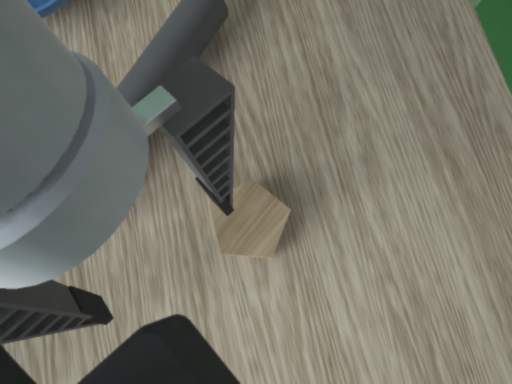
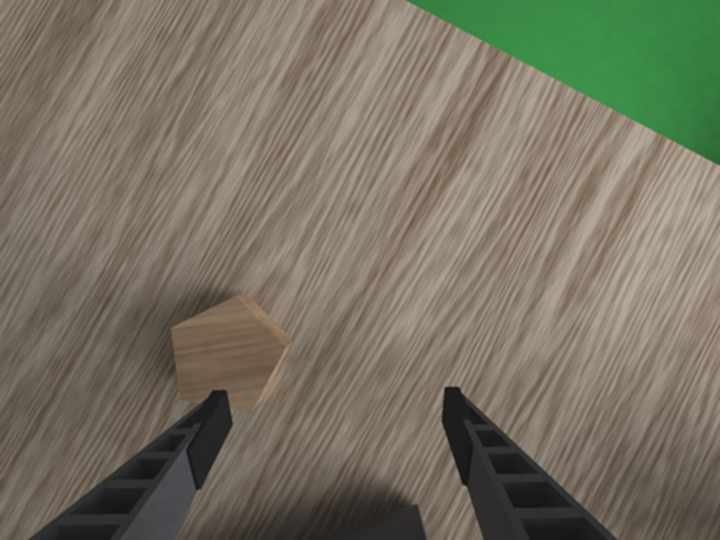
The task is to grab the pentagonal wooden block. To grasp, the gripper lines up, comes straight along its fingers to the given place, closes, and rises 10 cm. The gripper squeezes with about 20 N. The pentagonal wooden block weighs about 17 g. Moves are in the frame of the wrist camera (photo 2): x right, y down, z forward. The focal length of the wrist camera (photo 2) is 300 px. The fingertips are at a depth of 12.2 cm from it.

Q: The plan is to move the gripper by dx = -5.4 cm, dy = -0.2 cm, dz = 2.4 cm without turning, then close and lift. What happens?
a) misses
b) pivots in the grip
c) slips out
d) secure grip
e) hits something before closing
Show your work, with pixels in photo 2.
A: Open fingertips: (140, 380) and (317, 378)
Their height above the table: 0.8 cm
Way in: clear.
The fingers overlap it by 1.0 cm from their tips.
Width at the pads: 4.5 cm
Once gripped, the pads press on it about 20° from head-on.
Weight: about 17 g
Center of mass: (231, 352)
The pads can hold that.
Answer: d
